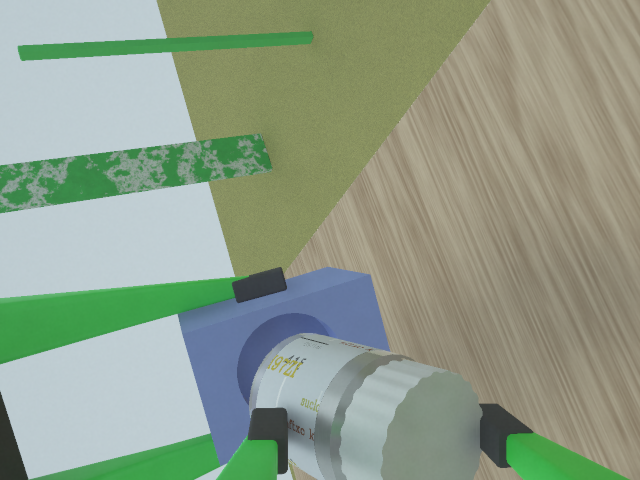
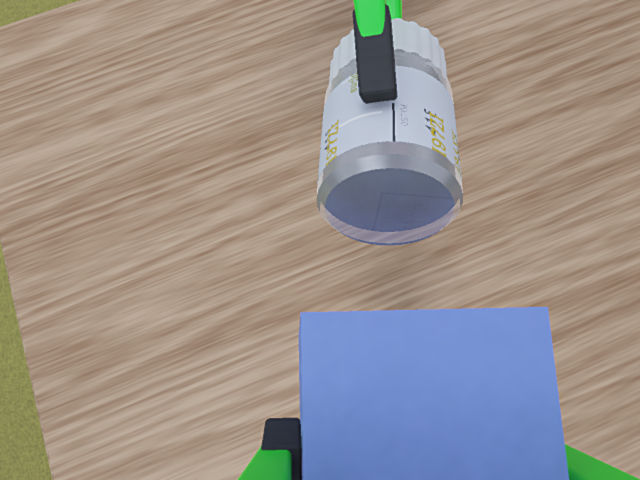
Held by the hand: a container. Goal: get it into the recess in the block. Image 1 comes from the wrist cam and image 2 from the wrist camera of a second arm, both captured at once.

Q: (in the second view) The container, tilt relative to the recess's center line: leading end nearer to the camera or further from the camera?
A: nearer
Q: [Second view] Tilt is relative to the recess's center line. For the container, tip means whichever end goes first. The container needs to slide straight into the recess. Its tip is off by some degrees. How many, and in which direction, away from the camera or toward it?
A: 21 degrees, toward the camera.
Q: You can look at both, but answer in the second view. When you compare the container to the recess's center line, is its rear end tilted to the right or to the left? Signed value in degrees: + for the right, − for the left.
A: 2
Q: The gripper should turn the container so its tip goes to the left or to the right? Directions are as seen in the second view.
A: So the tip goes to the right.
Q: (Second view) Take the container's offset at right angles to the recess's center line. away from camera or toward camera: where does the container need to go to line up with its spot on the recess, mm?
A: away from camera, 4.4 mm
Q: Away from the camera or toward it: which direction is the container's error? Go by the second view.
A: Toward the camera.
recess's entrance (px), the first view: (292, 368)
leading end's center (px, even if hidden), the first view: (298, 392)
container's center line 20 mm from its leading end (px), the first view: (345, 411)
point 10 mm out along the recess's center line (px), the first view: (300, 376)
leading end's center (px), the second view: (388, 210)
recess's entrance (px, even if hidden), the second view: (394, 323)
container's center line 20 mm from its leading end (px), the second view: (388, 145)
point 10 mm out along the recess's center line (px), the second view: (392, 278)
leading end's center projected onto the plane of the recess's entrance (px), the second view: (395, 321)
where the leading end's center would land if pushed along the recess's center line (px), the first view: (278, 370)
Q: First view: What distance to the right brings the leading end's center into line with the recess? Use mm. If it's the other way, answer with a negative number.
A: 4.4
